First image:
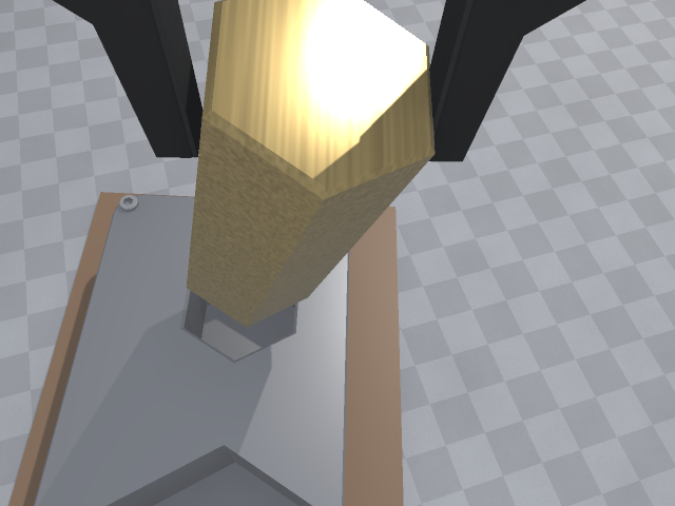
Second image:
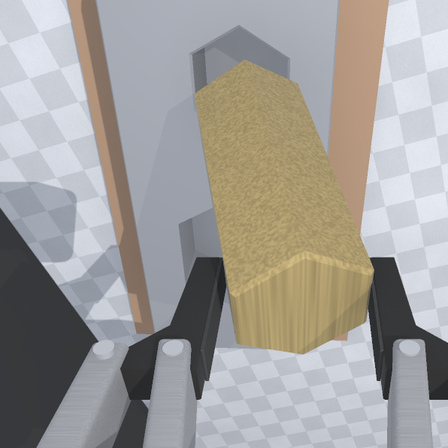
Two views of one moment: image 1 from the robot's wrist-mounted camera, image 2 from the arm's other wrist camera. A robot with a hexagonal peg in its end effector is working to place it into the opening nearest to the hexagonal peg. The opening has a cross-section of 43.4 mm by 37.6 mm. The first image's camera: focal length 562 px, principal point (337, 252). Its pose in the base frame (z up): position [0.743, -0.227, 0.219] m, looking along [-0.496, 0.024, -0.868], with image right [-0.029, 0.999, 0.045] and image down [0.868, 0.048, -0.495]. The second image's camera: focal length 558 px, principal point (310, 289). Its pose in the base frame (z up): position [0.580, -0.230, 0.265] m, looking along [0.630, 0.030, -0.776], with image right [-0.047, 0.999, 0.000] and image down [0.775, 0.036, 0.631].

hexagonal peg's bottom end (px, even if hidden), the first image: (250, 261)
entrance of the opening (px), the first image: (241, 300)
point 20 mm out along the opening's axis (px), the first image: (235, 274)
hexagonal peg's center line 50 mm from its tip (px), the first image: (278, 193)
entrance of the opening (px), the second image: (240, 85)
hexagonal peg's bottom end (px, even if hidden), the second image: (248, 113)
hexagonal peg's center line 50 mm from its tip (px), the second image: (272, 201)
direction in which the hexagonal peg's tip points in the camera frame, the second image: [-0.22, -0.74, 0.63]
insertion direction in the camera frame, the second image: [0.00, -0.63, 0.78]
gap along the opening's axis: 2.9 cm
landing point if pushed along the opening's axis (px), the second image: (254, 85)
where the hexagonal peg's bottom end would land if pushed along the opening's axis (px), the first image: (257, 300)

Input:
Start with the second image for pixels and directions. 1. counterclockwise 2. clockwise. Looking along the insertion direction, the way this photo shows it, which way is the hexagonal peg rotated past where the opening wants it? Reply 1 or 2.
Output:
1

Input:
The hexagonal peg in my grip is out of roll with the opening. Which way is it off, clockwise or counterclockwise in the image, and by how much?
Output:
Counterclockwise, by 3°.

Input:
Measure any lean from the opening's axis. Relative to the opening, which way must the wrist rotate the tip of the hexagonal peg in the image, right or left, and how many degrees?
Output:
Right, 15 degrees

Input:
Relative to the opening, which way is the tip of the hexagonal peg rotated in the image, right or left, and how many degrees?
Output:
Left, 15 degrees

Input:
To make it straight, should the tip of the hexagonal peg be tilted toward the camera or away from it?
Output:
The tip should be tilted 6° away from the camera.

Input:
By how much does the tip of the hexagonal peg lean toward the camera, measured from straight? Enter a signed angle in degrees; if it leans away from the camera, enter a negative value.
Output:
6°

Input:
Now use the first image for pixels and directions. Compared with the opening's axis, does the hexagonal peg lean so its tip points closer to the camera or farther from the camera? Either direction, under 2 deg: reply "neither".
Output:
farther

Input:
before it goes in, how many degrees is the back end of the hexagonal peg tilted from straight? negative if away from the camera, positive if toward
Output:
+13°
